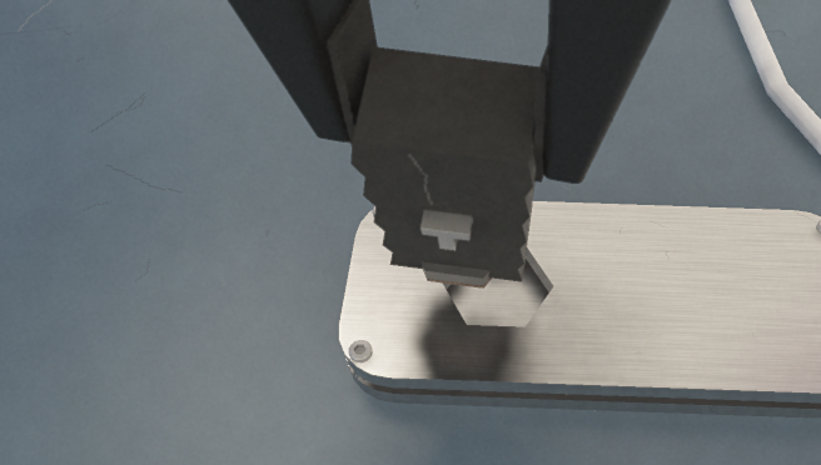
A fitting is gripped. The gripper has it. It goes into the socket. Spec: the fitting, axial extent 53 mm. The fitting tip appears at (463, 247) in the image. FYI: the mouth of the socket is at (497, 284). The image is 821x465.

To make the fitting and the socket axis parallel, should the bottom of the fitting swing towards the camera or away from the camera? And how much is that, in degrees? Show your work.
If it were straight, the fitting would be seen about 37° from end-on
It's seen about 22° from end-on
Its back end leans 37 - 22 = 15° towards the camera, so its bottom points away from the camera
Answer: towards, 15 degrees
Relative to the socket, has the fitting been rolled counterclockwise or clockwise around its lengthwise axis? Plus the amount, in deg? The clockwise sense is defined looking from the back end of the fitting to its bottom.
clockwise, 6 degrees
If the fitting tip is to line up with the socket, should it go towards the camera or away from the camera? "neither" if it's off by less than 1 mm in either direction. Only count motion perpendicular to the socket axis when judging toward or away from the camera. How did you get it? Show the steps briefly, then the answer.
Bottom at (463, 247), socket at (497, 284)
Gap along the axis ≈ 11.3 mm
Pushed straight in, it lands at (465, 278)
Its miss has a component of 5.9 px away from the camera
Scale that way ≈ 3.75 px/mm
Offset = 5.9 / 3.75 = 1.6 mm
Answer: towards
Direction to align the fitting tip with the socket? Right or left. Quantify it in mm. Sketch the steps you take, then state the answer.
Bottom at (463, 247), socket at (497, 284)
Gap along the axis ≈ 11.3 mm
Pushed straight in, it lands at (465, 278)
Its miss has a component of 32.5 px left
Scale that way ≈ 4.56 px/mm
Offset = 32.5 / 4.56 = 7.1 mm
Answer: right, 7.1 mm
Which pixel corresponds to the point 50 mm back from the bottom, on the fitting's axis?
(450, 117)
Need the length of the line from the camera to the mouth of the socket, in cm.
15.9 cm
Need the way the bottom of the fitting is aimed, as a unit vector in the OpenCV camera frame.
[-0.01, 0.31, 0.95]
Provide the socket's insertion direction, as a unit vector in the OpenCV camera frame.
[-0.02, 0.55, 0.83]
